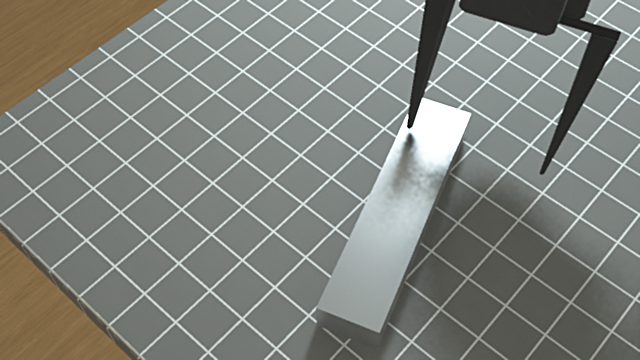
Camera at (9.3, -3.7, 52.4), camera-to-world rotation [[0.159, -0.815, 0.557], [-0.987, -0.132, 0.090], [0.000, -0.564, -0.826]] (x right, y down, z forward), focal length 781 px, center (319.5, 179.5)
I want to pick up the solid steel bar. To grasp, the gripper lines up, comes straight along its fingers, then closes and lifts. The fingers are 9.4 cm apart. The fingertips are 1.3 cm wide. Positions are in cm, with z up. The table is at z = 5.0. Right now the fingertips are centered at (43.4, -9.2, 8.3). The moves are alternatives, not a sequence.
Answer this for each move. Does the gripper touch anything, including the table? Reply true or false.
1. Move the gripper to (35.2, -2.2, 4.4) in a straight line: true
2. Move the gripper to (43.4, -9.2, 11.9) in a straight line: false
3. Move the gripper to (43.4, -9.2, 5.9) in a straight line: true
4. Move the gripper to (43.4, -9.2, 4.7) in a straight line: true
